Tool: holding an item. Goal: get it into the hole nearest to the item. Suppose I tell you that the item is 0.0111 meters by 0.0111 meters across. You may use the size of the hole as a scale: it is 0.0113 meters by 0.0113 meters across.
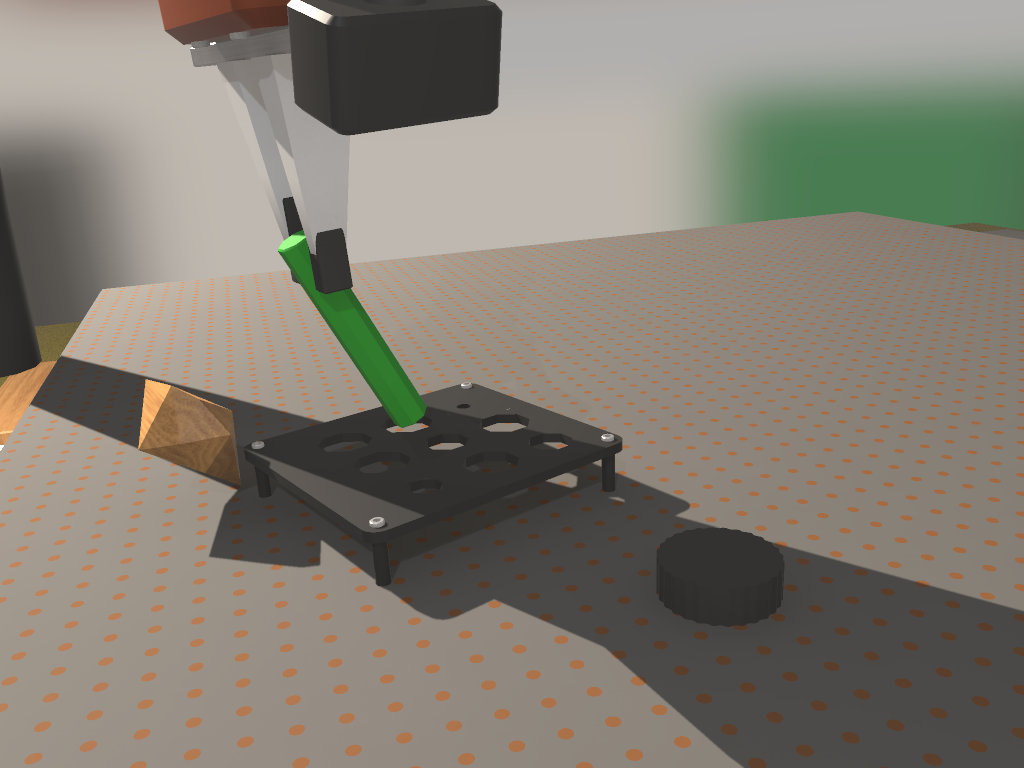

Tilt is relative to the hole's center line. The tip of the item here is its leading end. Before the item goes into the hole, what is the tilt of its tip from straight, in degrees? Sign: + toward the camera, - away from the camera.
-12°
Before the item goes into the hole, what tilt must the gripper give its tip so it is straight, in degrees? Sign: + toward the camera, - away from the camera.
+12°
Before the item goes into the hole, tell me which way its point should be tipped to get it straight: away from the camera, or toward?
Toward
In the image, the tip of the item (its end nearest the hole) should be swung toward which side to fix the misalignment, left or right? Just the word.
left
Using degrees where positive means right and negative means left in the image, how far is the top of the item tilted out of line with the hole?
-24°
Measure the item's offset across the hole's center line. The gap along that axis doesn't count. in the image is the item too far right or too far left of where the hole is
too far left
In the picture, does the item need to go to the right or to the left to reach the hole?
It needs to go to the right.
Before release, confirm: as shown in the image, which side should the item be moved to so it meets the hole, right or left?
Right
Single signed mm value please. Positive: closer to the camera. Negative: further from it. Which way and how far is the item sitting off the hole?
-2
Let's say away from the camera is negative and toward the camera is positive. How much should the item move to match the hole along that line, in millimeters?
+2 mm
